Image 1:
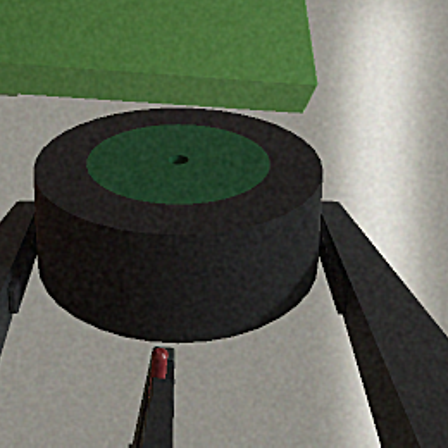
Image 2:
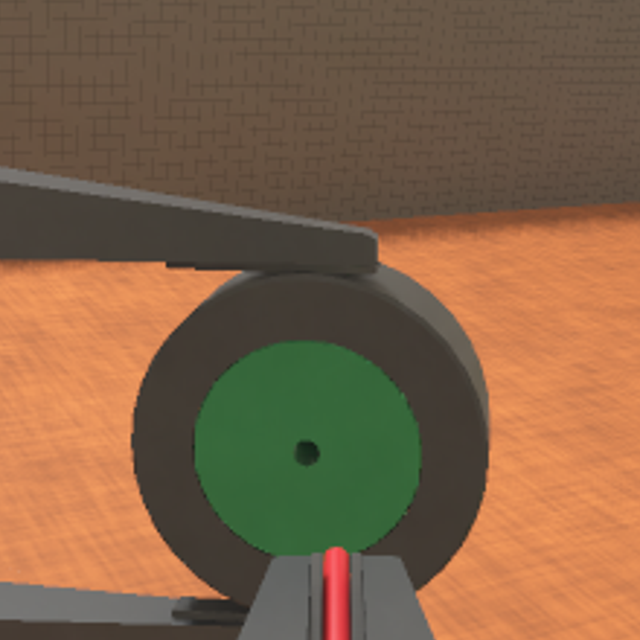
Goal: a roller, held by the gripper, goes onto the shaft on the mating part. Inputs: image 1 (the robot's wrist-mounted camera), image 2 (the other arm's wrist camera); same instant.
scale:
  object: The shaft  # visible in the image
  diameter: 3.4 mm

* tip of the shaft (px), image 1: (160, 351)
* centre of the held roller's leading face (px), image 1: (178, 254)
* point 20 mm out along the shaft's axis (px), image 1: (167, 279)
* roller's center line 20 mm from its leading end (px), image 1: (178, 164)
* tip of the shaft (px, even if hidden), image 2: (336, 556)
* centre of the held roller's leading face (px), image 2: (306, 453)
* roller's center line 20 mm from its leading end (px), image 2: (323, 415)
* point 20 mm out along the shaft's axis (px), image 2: (336, 490)
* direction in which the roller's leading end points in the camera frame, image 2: [-0.12, 0.16, -0.98]
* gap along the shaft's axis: 30.6 mm
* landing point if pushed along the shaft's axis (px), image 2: (301, 547)
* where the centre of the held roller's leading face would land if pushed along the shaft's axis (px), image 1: (165, 368)
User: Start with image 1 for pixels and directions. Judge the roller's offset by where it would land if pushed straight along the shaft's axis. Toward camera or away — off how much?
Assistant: 4.6 mm toward the camera.
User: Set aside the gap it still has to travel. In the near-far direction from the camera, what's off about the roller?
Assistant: It's too near the camera.
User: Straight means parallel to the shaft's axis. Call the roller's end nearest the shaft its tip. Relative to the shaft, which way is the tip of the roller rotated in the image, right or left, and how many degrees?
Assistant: Right, 5.2 degrees
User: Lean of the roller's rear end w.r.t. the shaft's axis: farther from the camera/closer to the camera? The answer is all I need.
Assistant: farther
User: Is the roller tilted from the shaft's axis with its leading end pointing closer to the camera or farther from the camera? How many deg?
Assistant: closer, 6.8 degrees
